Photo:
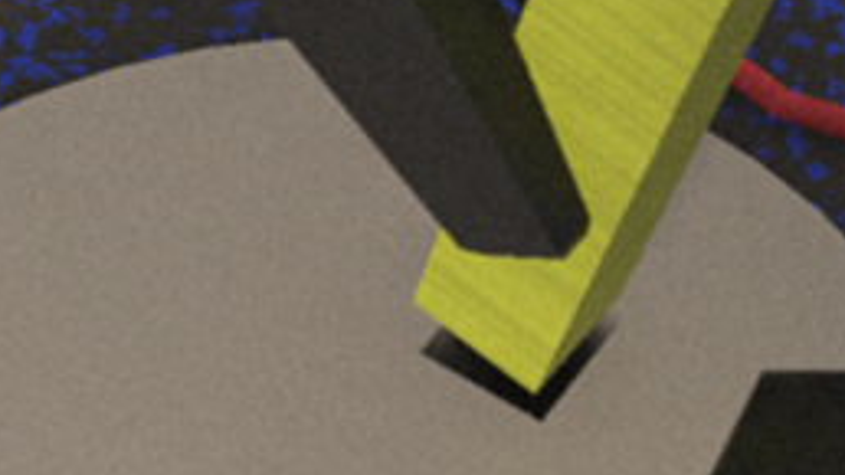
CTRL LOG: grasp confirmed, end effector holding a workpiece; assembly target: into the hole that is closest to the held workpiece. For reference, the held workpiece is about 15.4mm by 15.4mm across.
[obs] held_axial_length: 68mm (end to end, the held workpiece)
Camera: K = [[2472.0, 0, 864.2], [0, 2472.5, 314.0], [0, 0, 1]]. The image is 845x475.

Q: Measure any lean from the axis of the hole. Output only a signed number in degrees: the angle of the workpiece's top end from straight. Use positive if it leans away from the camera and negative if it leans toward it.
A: -4.5

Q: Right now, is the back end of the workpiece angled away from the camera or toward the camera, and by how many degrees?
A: Toward the camera, 4.5 degrees

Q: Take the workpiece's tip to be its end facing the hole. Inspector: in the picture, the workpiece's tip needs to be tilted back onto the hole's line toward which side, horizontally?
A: Right
